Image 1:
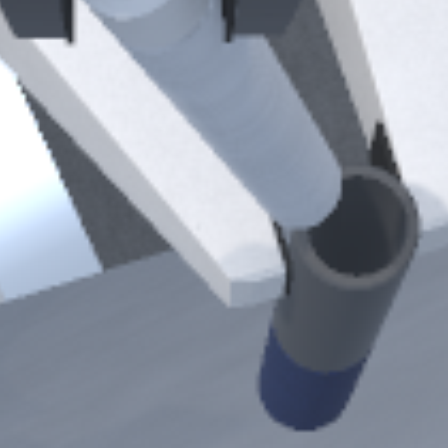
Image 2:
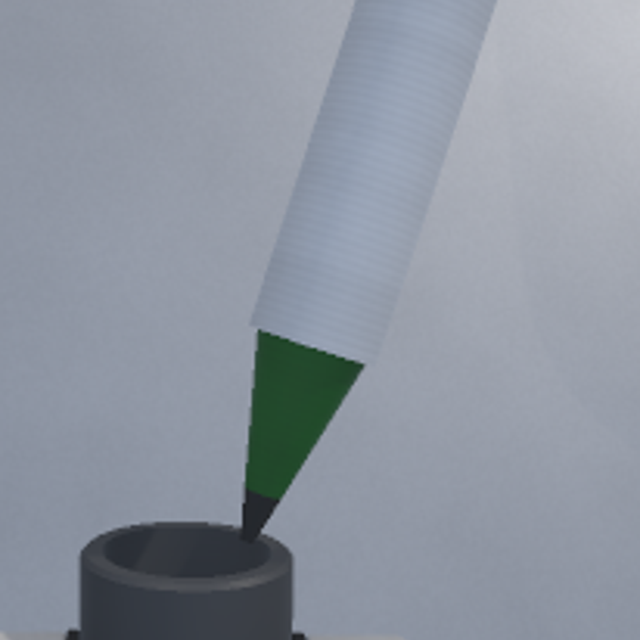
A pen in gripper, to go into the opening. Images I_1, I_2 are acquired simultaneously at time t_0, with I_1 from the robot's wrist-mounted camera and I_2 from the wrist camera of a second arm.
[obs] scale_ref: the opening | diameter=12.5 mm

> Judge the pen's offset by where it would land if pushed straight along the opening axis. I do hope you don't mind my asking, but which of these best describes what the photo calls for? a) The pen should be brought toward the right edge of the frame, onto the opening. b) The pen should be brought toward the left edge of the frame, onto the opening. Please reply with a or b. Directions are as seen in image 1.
a
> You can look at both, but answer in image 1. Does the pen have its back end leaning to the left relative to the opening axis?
yes
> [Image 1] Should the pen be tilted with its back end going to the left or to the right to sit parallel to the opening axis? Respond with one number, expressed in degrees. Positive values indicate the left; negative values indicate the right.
-12
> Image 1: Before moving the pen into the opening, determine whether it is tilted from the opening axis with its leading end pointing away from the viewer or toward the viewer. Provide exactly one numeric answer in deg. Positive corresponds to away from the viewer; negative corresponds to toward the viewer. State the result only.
14
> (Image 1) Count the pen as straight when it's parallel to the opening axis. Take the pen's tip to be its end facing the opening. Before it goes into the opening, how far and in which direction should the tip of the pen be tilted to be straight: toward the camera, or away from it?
14° toward the camera
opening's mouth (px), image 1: [357, 226]
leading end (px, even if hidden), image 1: [321, 214]
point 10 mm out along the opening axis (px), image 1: [369, 191]
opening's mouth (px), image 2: [186, 550]
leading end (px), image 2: [246, 541]
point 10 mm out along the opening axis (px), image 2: [188, 417]
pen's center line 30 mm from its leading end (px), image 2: [378, 143]
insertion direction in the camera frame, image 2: [-0.01, 0.99, 0.12]
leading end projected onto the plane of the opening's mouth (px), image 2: [246, 560]
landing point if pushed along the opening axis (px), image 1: [320, 218]
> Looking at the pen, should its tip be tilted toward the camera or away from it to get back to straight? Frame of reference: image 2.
away
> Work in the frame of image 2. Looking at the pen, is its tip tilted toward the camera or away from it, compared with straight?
toward
